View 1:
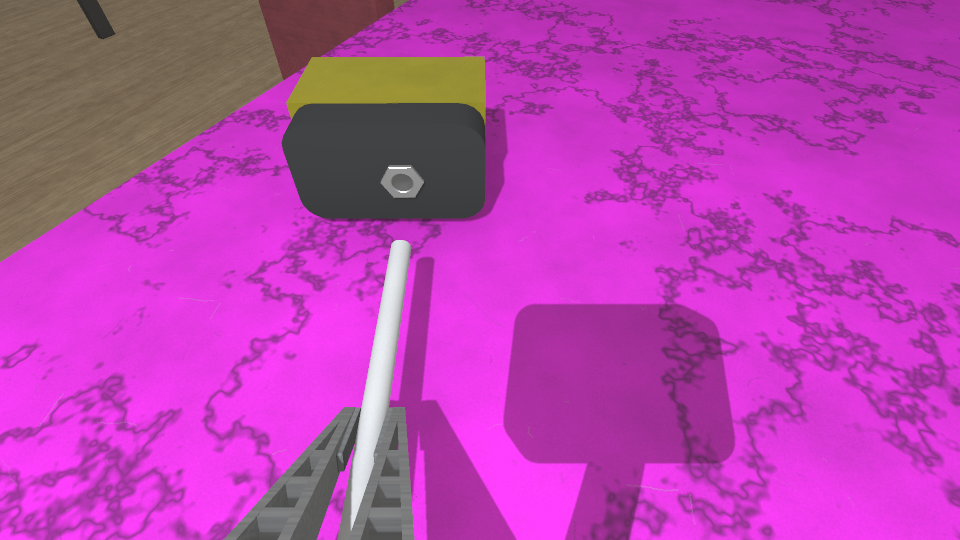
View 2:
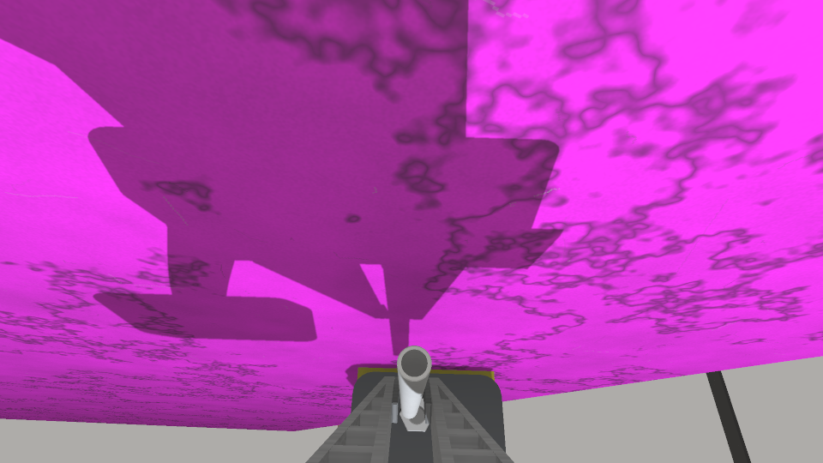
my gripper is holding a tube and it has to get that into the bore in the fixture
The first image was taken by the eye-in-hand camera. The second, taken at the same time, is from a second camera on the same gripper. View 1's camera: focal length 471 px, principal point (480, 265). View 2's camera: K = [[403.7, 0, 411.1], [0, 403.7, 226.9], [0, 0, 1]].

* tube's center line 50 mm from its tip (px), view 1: (384, 352)
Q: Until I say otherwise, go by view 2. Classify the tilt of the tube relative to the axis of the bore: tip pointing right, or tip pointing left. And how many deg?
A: 0 deg
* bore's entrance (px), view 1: (402, 183)
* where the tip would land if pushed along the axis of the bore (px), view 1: (411, 181)
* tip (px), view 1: (401, 246)
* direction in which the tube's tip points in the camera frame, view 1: [0.00, -0.73, 0.68]
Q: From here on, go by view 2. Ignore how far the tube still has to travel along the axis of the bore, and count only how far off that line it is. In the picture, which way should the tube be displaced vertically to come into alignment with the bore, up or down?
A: Up
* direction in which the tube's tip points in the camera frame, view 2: [-0.01, 0.49, 0.87]
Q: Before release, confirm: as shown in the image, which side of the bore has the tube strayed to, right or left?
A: Left
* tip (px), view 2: (409, 409)
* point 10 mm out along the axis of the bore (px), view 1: (399, 196)
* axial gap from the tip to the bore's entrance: 44 mm
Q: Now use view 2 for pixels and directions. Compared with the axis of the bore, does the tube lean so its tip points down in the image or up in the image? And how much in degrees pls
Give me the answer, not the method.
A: 0 deg
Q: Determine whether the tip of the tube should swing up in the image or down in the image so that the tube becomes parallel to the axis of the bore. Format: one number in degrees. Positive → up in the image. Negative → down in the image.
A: 0
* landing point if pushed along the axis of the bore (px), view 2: (408, 416)
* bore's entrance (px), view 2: (416, 414)
